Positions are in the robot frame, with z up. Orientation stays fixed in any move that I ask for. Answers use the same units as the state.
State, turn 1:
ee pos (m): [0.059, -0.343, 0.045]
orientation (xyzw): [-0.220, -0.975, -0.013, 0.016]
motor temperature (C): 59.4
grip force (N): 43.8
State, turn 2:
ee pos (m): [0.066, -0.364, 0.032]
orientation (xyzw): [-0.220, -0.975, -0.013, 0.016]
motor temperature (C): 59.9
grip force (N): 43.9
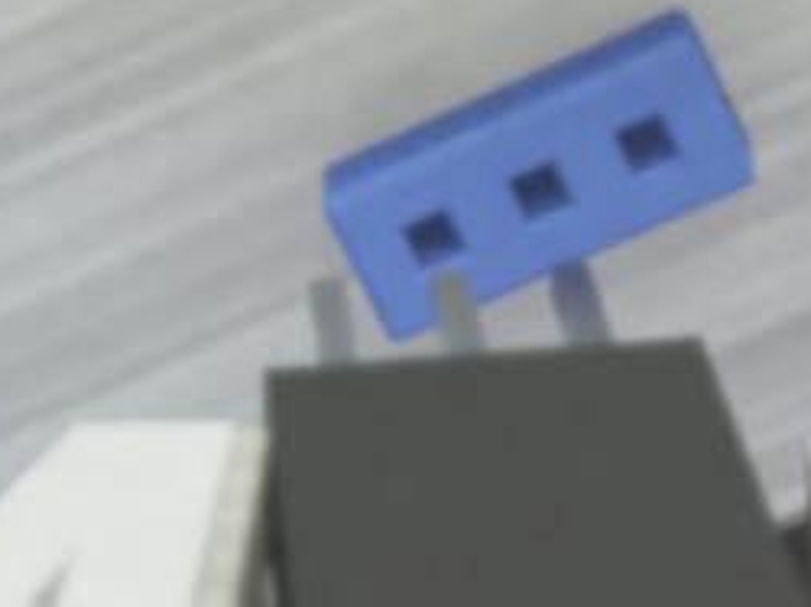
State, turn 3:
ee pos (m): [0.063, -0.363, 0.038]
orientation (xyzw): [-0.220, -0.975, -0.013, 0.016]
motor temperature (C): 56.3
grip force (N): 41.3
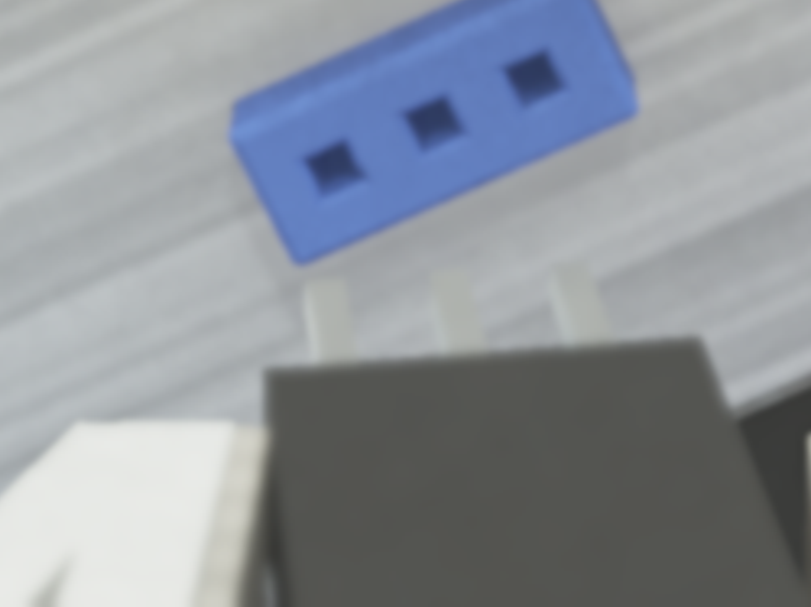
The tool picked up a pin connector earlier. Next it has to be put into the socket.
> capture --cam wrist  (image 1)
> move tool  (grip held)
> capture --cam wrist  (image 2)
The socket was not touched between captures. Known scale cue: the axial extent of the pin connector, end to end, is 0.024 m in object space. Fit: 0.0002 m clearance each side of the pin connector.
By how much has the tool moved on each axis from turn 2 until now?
[-0.003, 0.001, 0.006]
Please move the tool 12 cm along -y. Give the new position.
[0.063, -0.483, 0.038]
